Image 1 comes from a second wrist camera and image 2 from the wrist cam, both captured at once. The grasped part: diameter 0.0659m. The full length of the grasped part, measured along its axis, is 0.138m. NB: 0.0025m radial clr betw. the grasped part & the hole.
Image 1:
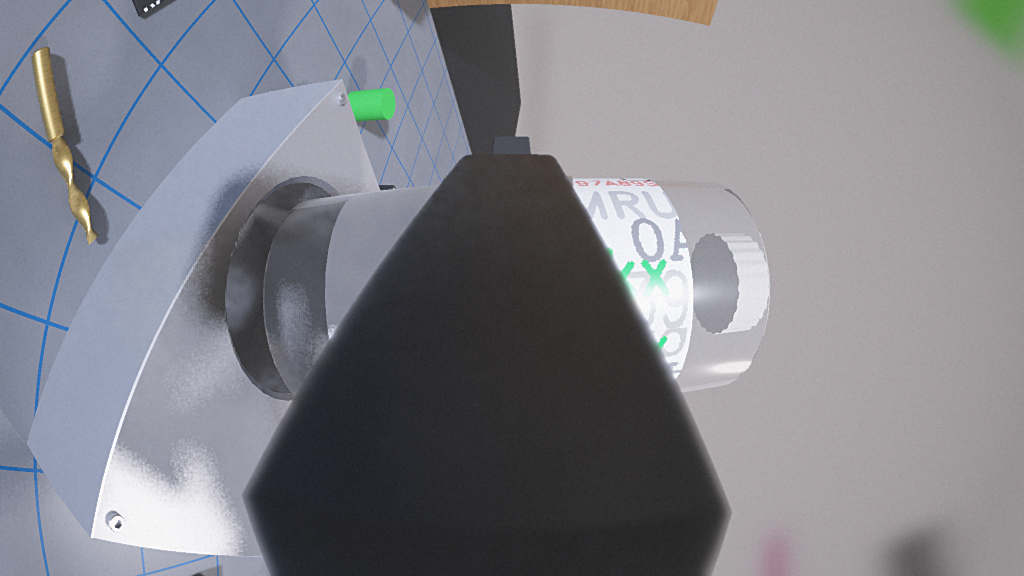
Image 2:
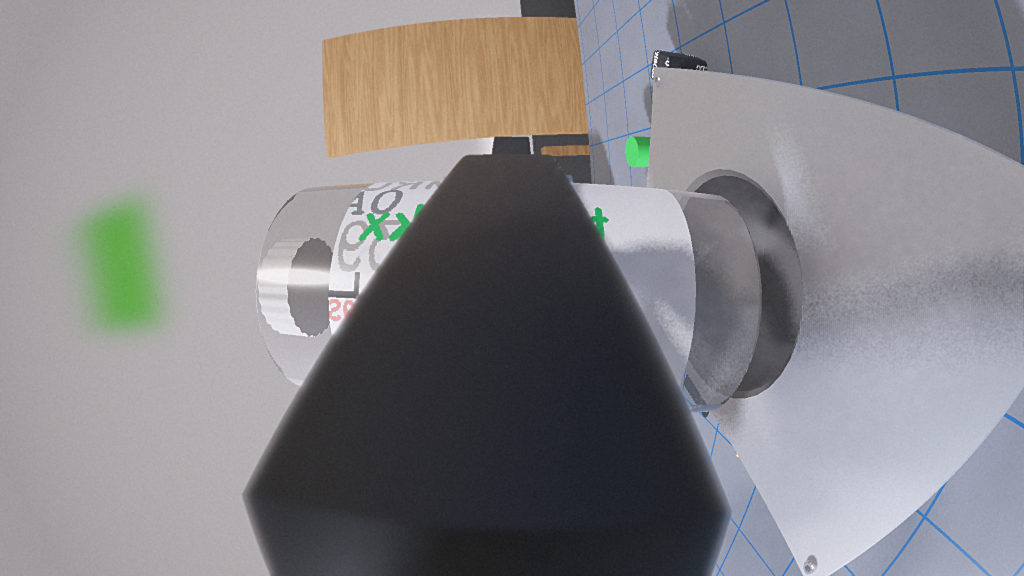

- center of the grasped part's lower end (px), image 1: (317, 306)
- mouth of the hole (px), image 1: (307, 289)
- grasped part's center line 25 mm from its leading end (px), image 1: (391, 302)
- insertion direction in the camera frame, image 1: [-0.99, -0.10, 0.12]
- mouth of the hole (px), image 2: (720, 285)
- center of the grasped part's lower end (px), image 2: (708, 303)
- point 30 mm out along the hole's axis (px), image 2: (640, 295)
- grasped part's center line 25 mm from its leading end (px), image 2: (632, 300)
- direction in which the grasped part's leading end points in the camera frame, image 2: [1.00, 0.04, -0.07]
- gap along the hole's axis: 8.4 mm
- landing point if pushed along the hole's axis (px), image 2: (729, 299)
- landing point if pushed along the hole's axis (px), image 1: (297, 303)
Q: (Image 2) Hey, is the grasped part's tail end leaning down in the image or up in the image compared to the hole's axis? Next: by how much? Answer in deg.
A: 9 degrees up
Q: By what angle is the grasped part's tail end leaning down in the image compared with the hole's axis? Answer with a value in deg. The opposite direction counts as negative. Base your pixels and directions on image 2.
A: -9
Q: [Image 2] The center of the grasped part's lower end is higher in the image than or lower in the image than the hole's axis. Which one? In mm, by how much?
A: 5.0 mm lower
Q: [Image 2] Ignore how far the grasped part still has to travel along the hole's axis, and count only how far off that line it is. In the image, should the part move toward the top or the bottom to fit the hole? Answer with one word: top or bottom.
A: top
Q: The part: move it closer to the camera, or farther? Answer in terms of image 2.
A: Farther
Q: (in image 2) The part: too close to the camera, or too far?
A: Too close
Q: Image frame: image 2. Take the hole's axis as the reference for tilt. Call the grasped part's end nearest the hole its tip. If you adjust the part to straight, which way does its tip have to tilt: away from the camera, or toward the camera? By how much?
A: Away from the camera, 9 degrees
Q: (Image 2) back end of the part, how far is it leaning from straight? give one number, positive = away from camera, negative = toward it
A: +9°
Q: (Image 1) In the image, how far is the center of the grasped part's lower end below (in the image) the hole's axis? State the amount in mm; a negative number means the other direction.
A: 4.7
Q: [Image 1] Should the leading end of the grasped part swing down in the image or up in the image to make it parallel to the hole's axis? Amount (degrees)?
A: 10 degrees up
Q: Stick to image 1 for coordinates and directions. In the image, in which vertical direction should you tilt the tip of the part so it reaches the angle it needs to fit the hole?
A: Up
